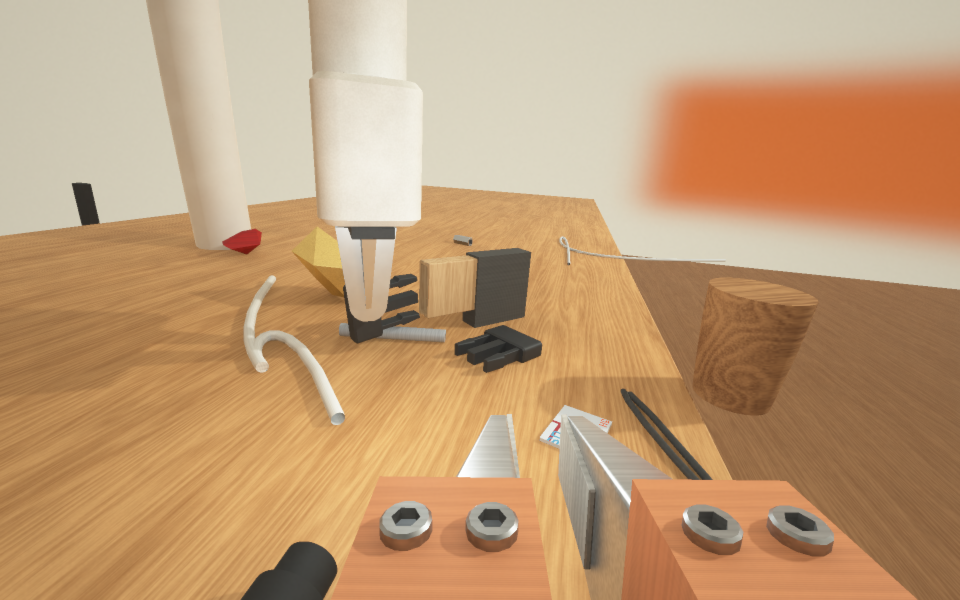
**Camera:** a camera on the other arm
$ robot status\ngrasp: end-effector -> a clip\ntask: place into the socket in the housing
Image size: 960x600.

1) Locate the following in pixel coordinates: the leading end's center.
[415, 296]
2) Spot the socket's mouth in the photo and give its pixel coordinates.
[423, 289]
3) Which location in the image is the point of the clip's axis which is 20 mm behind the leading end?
[387, 304]
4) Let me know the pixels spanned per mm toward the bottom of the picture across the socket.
1.5
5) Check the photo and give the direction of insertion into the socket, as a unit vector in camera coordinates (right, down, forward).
[0.81, -0.14, 0.57]
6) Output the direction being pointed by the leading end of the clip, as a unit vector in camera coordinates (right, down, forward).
[0.78, -0.26, 0.57]
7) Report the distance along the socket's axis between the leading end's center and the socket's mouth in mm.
7.4 mm
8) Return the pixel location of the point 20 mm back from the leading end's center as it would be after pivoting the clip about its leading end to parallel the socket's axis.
[386, 300]
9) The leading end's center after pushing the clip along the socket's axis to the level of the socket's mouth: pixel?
[425, 294]
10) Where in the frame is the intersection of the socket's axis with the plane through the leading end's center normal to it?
[413, 290]
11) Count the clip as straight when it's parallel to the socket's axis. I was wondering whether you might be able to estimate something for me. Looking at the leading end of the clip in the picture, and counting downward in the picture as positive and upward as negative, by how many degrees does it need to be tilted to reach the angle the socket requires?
+7°
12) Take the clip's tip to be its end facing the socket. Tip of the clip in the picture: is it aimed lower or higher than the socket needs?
higher
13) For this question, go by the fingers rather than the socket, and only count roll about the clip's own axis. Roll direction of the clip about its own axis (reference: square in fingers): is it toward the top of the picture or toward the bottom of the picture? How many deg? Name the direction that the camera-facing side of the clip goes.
4 deg down
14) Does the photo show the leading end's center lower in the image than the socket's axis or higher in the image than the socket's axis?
Lower
